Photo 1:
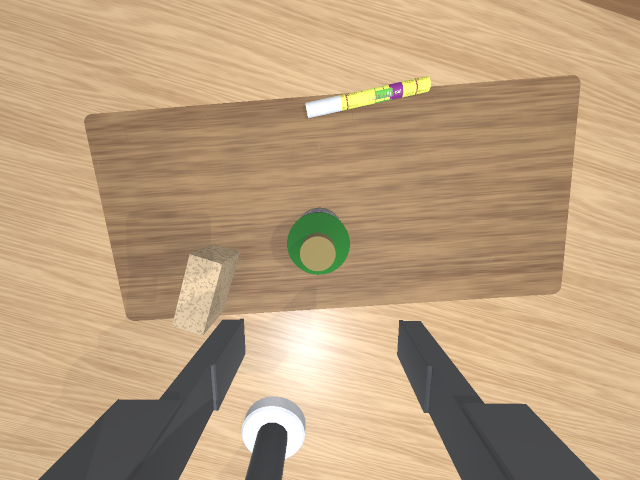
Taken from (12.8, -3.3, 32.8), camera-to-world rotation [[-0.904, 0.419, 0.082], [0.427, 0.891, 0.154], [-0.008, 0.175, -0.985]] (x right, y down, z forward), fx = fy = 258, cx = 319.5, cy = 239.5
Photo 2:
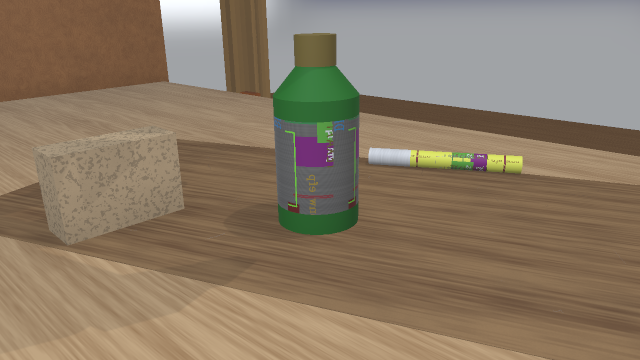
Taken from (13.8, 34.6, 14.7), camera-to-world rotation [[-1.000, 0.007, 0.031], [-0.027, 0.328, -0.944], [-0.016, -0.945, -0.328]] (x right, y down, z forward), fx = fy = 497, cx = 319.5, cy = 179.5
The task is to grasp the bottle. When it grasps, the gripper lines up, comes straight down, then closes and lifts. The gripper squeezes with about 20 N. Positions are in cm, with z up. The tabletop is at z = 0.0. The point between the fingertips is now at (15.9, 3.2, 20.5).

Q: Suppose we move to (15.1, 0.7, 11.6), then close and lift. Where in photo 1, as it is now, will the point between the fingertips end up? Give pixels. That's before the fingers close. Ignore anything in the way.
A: (318, 250)

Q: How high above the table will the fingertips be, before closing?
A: 11.6 cm

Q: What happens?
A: It's held firmly, and lifts cleanly.
